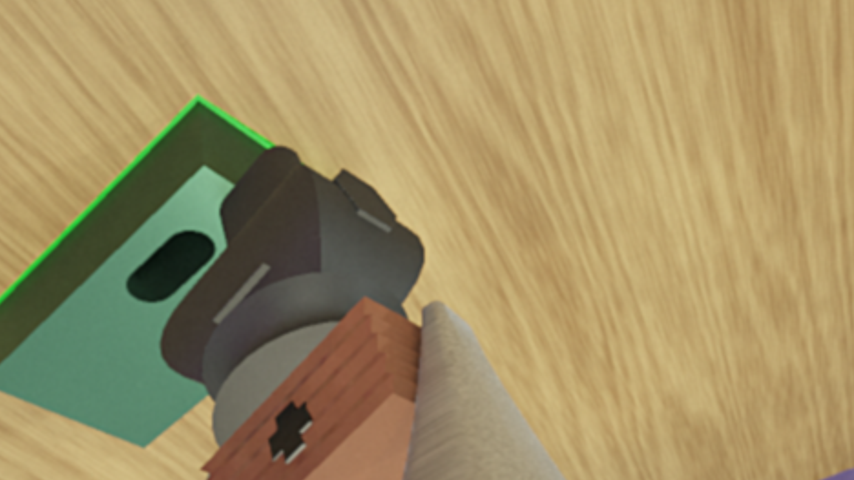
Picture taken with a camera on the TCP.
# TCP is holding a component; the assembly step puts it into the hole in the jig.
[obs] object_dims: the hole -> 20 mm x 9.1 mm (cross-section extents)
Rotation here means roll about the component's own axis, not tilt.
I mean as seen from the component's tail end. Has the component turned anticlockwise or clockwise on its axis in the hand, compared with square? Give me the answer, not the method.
Anticlockwise

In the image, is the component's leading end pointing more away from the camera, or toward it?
Away
